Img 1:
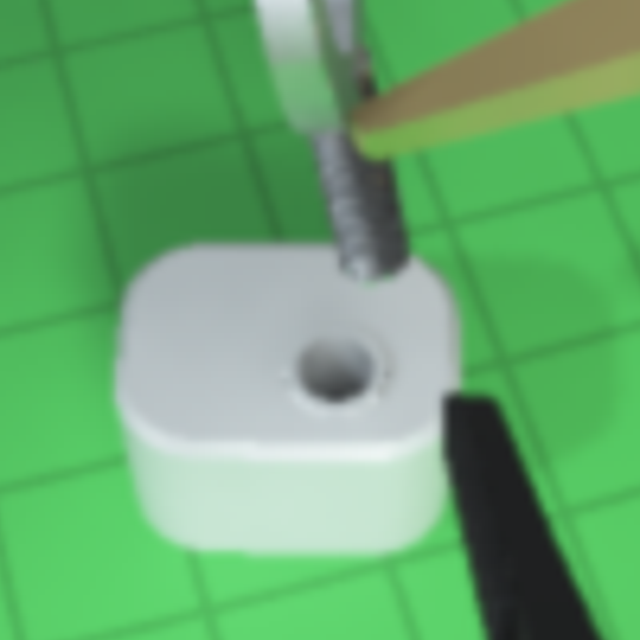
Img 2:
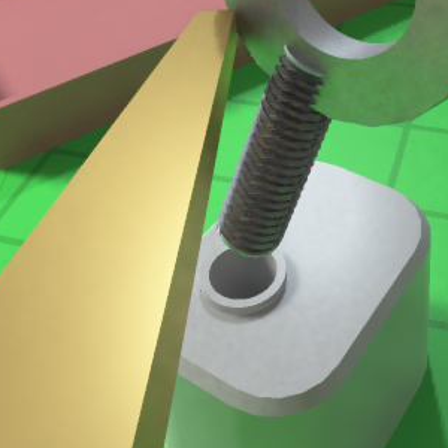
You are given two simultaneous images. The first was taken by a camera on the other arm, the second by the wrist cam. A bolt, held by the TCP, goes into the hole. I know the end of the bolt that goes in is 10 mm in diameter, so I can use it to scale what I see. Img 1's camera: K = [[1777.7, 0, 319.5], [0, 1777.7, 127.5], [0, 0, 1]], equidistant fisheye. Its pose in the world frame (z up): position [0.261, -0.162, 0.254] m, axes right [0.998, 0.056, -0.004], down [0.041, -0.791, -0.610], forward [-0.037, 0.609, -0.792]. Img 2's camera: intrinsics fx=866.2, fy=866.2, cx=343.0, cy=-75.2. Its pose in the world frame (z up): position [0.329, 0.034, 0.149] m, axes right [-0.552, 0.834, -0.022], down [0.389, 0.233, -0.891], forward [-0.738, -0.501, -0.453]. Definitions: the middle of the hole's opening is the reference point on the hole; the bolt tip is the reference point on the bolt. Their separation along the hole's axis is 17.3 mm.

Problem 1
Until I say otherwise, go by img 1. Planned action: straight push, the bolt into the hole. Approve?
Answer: Not yet. Tilt the bolt's back end 11° right and 17° toward the camera, pivoting on its lower end. Move the bolt 5.3 mm left and 6.9 mm toward the camera. Then slide it straight in.
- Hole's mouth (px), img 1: [335, 368]
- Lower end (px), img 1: [376, 261]
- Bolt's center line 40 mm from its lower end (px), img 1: [321, 13]
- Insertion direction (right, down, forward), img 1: [0.00, 0.61, 0.79]
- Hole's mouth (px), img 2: [243, 271]
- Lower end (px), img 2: [249, 231]
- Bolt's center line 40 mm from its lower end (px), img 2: [335, 9]
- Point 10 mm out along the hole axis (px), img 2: [238, 226]
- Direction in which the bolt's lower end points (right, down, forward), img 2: [-0.32, 0.85, 0.42]
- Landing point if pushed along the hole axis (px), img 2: [257, 313]
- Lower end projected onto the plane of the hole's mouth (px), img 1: [374, 327]
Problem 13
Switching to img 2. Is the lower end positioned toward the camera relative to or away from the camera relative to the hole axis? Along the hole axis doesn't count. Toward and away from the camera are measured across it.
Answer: Toward
